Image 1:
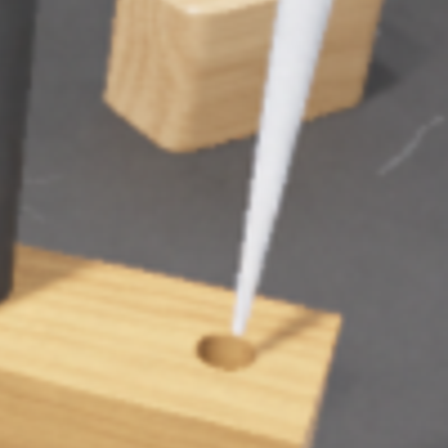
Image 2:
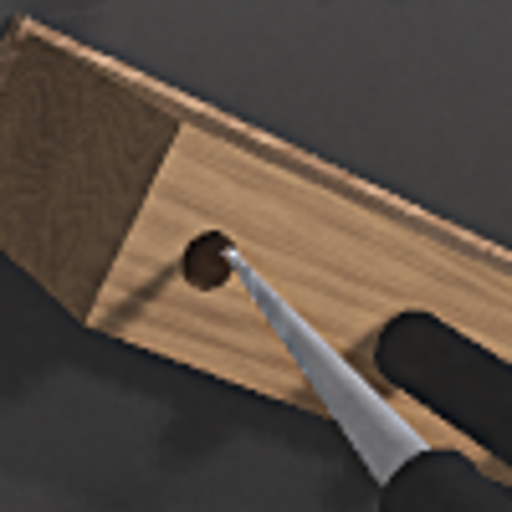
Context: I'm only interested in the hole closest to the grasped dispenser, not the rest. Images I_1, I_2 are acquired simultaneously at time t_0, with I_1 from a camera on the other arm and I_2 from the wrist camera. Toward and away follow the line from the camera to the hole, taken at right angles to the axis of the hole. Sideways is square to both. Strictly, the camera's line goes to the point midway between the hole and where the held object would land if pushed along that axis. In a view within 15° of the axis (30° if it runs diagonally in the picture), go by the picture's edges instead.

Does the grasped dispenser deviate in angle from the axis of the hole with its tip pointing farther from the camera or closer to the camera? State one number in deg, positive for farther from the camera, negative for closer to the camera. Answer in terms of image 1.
-8.9
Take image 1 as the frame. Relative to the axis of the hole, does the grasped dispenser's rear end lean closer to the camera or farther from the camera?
Farther
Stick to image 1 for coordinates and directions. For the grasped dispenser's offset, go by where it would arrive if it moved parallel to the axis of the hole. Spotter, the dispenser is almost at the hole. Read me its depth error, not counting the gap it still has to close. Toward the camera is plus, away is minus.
+2.7 mm
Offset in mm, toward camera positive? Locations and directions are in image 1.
2.7 mm
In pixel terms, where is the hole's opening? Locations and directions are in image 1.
(225, 351)
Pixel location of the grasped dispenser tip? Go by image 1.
(238, 331)
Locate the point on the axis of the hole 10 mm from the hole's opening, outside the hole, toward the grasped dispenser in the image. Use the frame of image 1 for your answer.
(237, 288)
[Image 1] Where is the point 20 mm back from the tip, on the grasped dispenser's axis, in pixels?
(267, 185)
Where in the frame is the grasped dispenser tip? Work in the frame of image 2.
(228, 252)
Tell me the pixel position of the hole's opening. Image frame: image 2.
(209, 261)
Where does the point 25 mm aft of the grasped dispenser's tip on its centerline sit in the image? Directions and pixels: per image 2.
(307, 349)
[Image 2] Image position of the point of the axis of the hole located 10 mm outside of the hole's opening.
(243, 286)
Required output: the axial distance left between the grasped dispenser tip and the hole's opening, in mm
5.4
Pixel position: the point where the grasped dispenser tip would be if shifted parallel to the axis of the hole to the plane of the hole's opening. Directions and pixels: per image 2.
(210, 239)
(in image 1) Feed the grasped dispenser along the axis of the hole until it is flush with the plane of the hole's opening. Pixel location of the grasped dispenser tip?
(231, 365)
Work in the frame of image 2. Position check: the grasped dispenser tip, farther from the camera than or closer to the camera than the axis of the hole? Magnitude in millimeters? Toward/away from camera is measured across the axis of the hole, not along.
1.8 mm closer
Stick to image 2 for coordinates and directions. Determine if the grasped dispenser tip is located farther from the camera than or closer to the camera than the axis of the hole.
Closer
